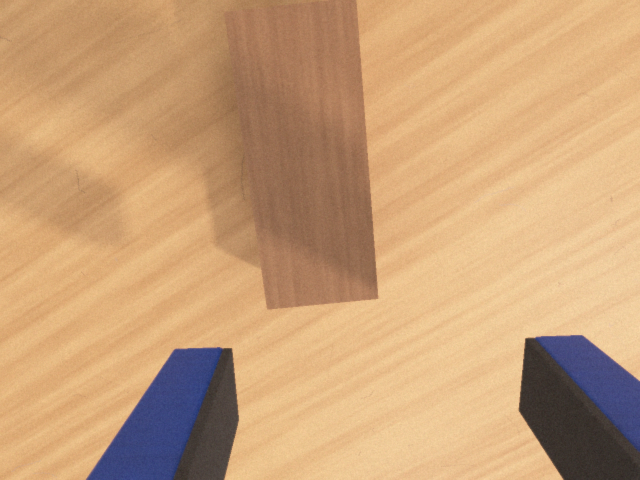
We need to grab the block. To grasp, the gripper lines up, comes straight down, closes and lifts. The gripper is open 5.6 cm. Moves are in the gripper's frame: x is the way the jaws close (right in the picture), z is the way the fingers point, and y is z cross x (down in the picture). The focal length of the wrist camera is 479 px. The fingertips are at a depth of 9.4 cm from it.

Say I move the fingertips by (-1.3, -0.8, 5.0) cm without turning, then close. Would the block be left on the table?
No

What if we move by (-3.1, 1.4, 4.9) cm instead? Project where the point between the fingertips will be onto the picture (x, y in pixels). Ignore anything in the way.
(257, 332)
